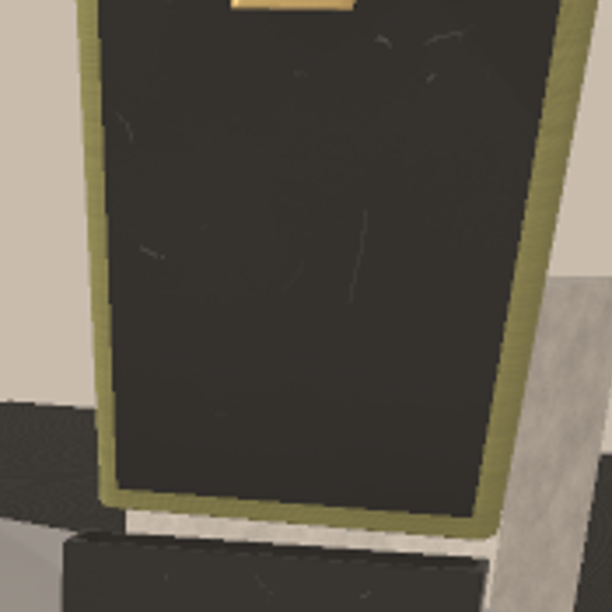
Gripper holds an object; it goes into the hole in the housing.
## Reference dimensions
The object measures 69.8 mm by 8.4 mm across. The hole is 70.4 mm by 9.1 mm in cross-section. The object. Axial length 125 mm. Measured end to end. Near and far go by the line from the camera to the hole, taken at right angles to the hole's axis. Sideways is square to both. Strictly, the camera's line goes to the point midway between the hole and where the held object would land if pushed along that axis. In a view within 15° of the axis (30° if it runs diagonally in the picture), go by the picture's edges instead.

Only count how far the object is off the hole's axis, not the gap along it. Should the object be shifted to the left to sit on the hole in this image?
Yes
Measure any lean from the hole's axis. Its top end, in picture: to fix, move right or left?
right
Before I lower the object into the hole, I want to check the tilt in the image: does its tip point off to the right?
Yes
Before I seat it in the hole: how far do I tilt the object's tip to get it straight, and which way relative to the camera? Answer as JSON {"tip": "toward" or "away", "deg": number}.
{"tip": "toward", "deg": 24}
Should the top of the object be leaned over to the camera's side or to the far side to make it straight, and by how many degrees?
To the far side, 24 degrees.
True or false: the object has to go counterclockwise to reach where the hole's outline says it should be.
False.
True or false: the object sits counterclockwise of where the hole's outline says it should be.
True.
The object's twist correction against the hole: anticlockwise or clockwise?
The twist correction is clockwise.
